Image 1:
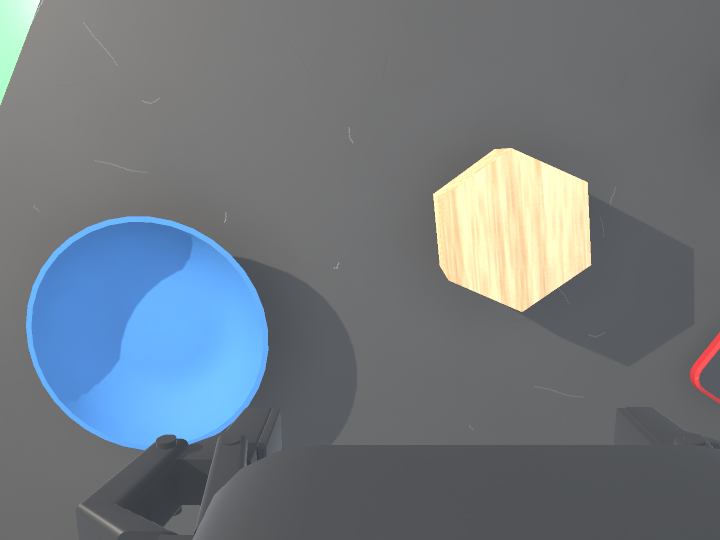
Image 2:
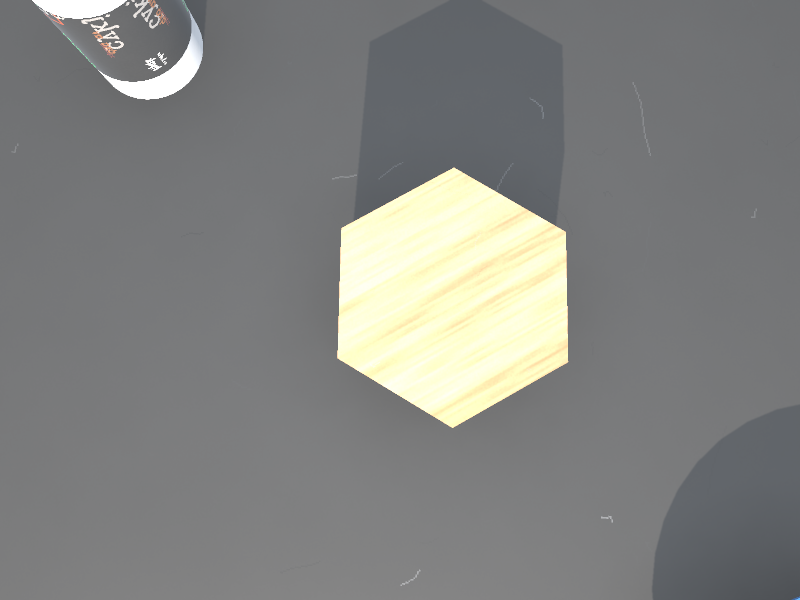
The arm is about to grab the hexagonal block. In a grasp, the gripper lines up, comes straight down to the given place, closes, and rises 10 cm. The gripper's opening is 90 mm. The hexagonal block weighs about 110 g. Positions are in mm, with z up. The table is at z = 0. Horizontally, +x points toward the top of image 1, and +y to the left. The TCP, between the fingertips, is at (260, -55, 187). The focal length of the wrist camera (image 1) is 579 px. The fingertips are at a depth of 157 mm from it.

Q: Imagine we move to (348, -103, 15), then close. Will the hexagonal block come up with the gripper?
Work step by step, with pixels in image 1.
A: Open fingertips: (418, 128) and (589, 125)
Their height above the table: 15 mm
Way in: clear.
Between the pads: nothing. They close 6 mm to the side of it.
Answer: No

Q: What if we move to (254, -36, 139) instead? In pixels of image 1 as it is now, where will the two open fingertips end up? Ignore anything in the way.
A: (250, 382) and (504, 381)

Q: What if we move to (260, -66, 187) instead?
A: (323, 427) and (657, 427)

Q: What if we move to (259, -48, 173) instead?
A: (265, 409) and (571, 409)
